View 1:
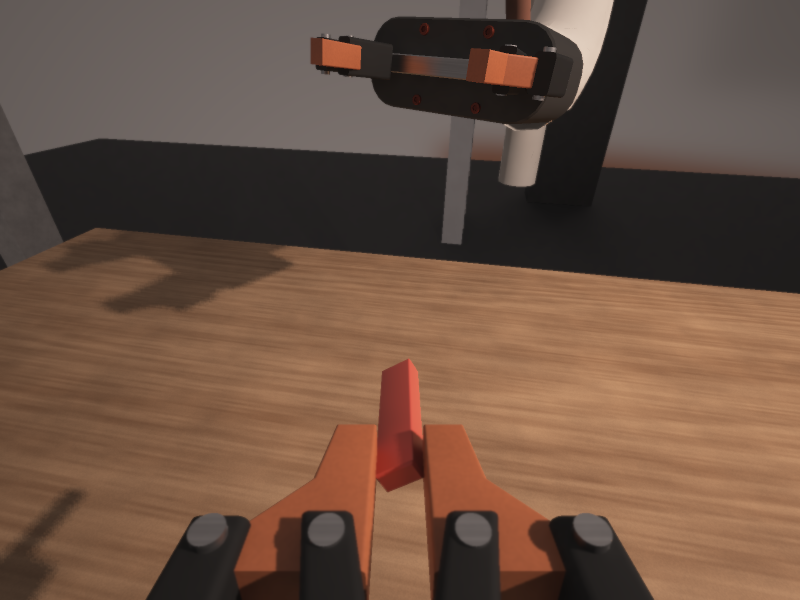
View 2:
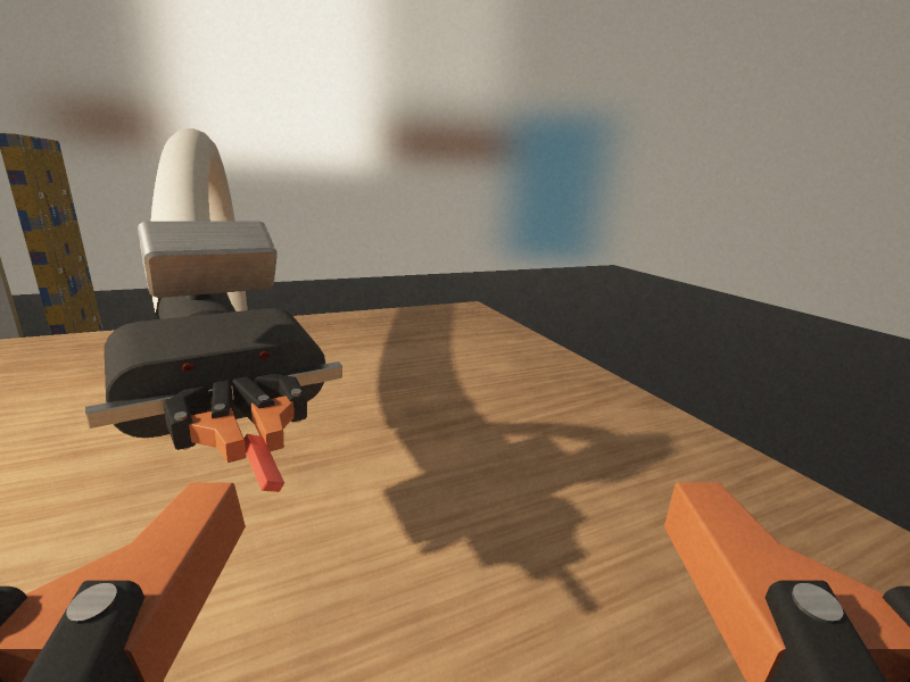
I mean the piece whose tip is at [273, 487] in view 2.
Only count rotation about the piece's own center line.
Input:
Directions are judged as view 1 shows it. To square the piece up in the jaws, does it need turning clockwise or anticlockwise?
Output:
clockwise
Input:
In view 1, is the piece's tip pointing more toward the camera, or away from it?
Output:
away
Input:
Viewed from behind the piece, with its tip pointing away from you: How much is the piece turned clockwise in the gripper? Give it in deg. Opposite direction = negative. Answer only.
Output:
-29
